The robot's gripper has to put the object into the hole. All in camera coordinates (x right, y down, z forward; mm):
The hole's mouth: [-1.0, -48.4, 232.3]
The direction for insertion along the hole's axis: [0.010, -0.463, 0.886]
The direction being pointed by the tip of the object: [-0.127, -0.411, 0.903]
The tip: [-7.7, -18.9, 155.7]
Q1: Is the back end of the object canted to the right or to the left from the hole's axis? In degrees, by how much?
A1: right, 8 degrees

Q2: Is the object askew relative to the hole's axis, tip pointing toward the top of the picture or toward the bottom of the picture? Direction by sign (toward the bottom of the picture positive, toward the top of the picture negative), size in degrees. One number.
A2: 3

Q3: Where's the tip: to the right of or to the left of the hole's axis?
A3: left

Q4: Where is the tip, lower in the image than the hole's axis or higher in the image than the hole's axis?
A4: higher
